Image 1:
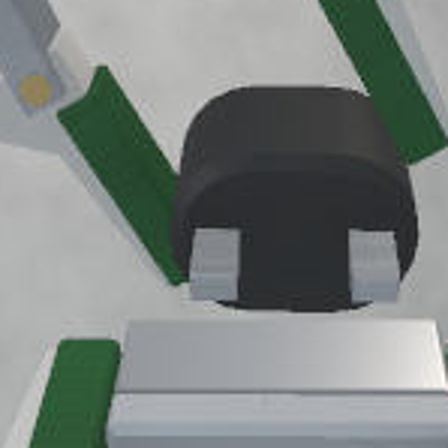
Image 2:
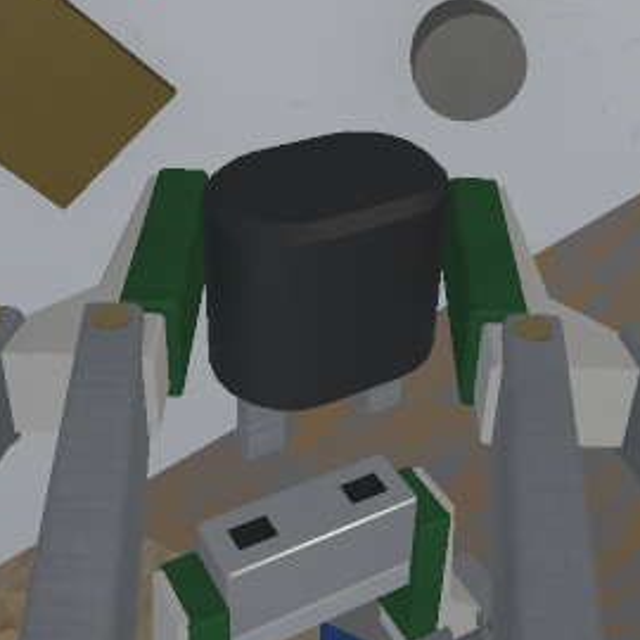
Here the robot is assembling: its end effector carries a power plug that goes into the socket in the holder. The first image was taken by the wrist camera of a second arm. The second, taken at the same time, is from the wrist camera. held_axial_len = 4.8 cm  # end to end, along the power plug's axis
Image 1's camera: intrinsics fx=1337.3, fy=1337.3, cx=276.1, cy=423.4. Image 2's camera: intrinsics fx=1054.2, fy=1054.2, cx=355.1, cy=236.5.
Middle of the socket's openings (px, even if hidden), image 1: (283, 366)
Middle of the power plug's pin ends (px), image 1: (294, 289)
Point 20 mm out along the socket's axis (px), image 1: (283, 291)
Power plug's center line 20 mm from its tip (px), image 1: (293, 227)
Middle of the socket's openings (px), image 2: (309, 509)
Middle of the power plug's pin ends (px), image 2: (320, 425)
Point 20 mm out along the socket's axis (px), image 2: (311, 425)
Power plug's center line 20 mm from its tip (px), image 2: (323, 329)
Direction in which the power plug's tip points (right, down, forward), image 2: [-0.04, 0.84, 0.54]
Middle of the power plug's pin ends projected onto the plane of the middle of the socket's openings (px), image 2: (318, 508)
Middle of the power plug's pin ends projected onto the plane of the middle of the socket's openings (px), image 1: (295, 363)
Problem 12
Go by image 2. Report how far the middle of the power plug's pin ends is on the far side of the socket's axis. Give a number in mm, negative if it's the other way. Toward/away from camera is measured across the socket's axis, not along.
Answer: 0.3
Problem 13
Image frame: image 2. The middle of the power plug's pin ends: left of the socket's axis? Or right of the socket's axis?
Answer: Right
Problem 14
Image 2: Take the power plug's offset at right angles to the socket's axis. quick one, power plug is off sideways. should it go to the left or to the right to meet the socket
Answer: to the left
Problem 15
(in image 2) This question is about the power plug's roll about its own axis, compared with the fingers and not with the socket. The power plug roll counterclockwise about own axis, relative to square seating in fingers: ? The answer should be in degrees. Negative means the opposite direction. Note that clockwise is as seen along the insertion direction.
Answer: 30.1
